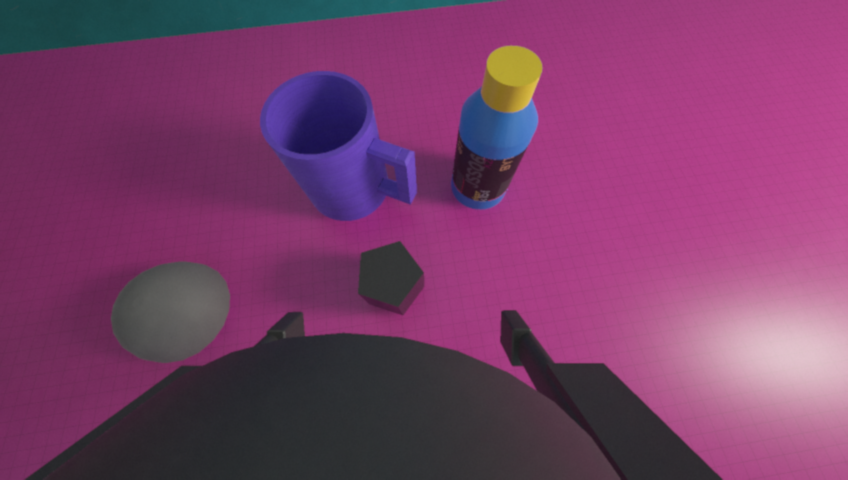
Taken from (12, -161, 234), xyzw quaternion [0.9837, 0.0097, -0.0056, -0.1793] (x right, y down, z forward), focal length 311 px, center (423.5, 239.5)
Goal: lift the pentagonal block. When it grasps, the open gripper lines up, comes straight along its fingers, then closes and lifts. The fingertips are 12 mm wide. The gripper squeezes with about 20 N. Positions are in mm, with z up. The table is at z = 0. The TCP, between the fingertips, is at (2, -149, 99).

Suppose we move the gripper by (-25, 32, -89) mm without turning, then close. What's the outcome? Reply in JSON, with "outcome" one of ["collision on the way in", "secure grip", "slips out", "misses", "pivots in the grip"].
{"outcome": "secure grip"}

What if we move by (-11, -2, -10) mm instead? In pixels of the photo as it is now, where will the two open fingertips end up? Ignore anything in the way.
(287, 333) and (470, 331)
